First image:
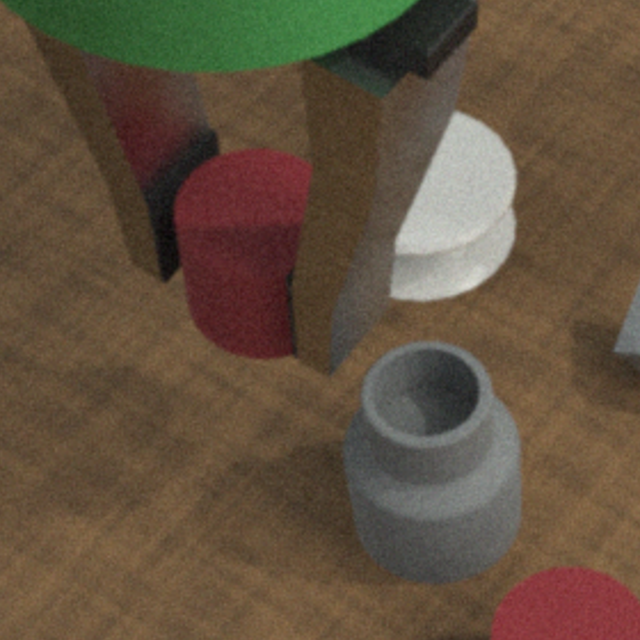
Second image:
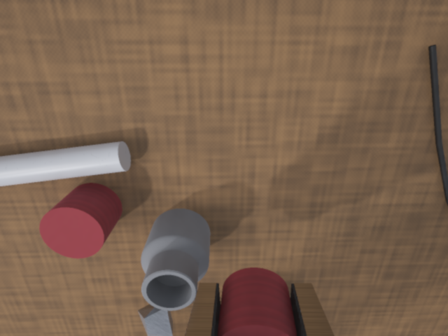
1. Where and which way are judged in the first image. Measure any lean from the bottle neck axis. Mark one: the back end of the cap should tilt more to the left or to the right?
left
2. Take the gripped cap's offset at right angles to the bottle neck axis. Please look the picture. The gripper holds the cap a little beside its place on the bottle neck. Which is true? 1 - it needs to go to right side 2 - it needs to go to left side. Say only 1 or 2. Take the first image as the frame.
1
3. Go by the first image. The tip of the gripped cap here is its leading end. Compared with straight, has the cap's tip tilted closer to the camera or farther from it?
Farther from the camera.
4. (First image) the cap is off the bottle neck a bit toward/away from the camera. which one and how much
away, 29 mm
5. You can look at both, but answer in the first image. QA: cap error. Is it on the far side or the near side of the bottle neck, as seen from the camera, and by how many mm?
Far side, 29 mm
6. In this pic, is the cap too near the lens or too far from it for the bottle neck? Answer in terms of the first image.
Too far
